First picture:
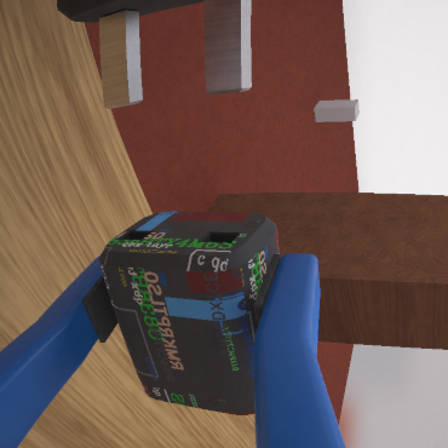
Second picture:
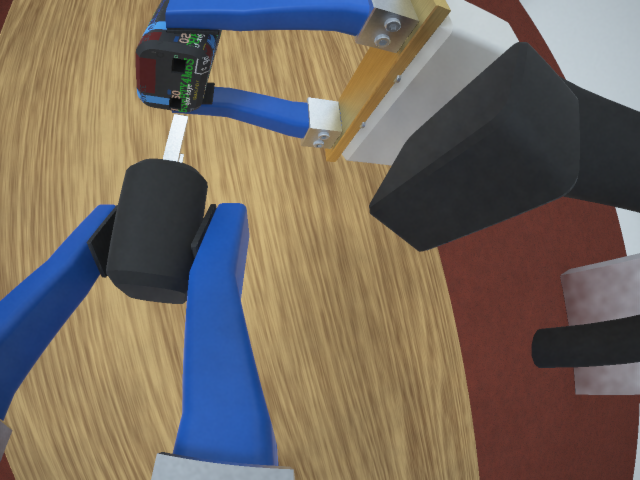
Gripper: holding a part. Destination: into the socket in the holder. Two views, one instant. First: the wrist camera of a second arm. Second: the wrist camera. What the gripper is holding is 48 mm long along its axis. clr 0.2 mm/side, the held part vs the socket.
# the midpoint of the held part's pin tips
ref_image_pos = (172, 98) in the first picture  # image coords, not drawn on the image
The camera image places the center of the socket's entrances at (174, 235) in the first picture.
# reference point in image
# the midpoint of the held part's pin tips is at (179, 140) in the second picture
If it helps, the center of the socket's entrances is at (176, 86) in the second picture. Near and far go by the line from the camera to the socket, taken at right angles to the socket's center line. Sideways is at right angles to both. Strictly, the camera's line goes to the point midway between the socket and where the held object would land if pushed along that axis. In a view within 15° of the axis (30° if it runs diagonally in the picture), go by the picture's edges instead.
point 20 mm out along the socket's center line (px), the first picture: (160, 142)
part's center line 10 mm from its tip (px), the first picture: (169, 41)
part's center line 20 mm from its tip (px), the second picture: (166, 197)
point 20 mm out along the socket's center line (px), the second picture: (164, 128)
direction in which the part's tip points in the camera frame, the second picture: [0.01, -0.96, 0.29]
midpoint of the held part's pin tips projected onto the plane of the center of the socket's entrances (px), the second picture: (196, 74)
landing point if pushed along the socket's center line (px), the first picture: (191, 251)
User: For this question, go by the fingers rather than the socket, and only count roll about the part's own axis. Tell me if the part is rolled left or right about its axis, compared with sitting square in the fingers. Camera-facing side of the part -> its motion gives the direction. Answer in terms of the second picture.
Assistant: right
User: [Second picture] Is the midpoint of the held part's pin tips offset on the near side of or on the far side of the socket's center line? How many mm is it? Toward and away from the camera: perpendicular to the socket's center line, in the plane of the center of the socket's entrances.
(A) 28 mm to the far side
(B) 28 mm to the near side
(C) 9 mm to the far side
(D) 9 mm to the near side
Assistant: D
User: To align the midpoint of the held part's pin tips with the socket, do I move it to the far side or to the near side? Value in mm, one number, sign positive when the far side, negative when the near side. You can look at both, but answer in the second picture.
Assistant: +9
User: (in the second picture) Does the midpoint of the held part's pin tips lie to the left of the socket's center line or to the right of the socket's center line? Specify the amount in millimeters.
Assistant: right, 6 mm
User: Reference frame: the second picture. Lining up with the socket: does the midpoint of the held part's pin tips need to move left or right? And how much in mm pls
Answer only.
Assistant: left, 6 mm
